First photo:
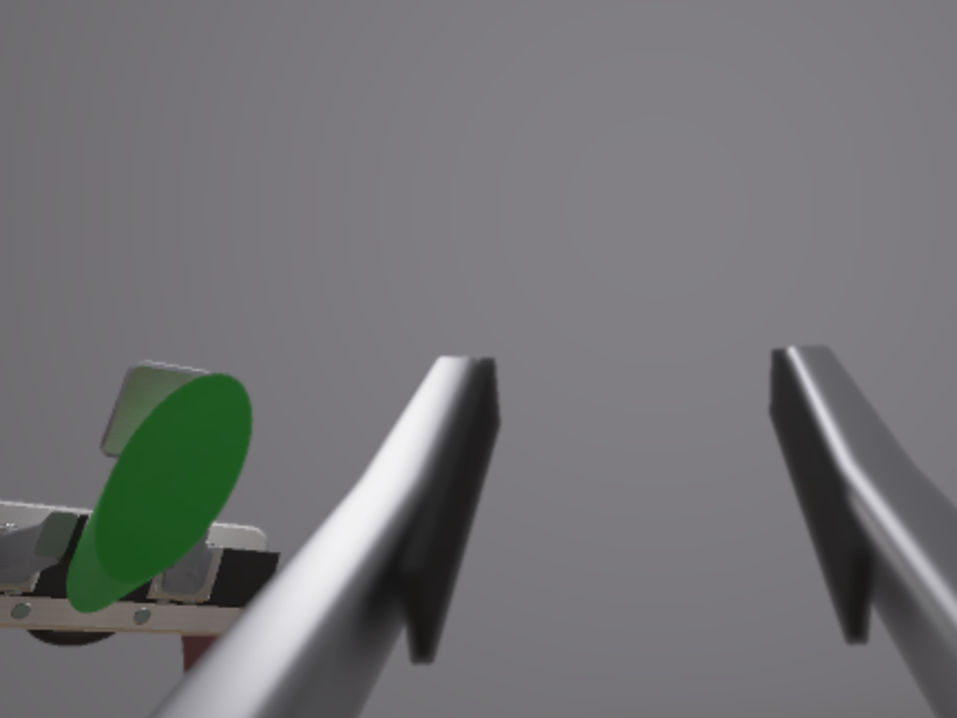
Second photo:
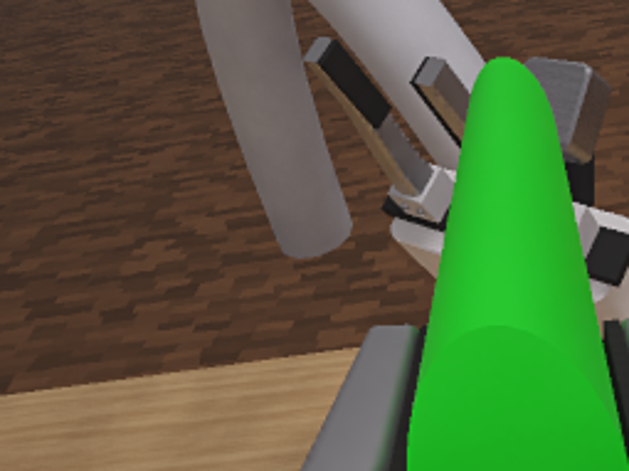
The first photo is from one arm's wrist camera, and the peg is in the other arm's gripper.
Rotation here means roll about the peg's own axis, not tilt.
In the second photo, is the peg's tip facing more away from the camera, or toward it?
Away

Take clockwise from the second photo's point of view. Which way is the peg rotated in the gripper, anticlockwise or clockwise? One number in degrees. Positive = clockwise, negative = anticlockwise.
-9

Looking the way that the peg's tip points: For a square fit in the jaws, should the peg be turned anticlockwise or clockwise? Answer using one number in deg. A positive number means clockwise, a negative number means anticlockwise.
9

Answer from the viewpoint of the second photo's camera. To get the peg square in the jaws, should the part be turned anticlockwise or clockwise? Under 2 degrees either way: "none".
Clockwise

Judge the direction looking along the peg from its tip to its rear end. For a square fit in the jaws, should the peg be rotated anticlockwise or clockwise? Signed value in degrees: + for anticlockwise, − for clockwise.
9
